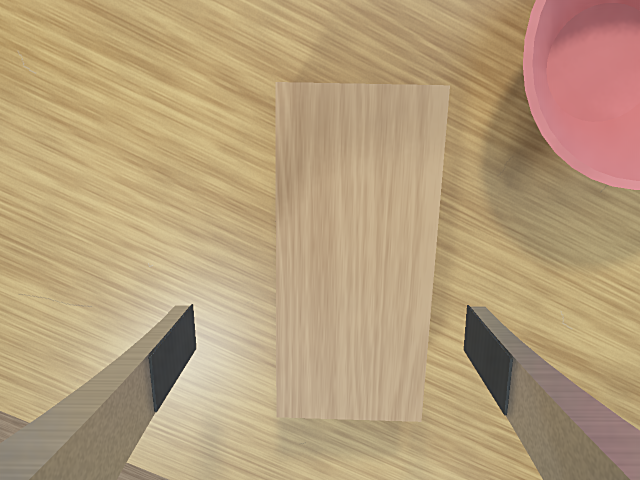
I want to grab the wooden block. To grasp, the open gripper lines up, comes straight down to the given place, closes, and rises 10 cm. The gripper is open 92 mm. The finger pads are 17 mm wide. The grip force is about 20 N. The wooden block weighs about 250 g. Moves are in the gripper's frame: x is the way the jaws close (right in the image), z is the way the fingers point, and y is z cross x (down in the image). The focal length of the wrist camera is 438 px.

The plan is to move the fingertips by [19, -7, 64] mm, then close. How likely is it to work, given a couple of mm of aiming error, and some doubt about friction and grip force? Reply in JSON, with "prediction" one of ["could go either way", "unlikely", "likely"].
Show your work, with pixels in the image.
Open fingertips: [272, 256] and [464, 256]
Their height above the table: 14 mm
Way in: clear.
The fingers overlap it by 32 mm from their tips.
Width at the pads: 64 mm
Once gripped, the pads press on it head-on.
Weight: about 250 g
Center of mass: [352, 252], 5 mm horizontally from the middle of where it's gripped
The pads can hold that.
Answer: {"prediction": "likely"}

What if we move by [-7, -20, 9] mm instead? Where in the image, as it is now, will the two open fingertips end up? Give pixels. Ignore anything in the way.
[179, 263] and [441, 263]

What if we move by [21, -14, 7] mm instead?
[256, 282] and [522, 283]

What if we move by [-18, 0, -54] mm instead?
[46, 427] and [458, 431]

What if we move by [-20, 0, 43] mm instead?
[178, 284] and [387, 285]

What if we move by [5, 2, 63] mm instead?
[245, 274] and [436, 275]

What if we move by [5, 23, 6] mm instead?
[218, 377] and [470, 379]

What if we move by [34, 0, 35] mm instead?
[299, 291] and [521, 292]

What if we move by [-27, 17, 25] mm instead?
[150, 338] and [375, 339]
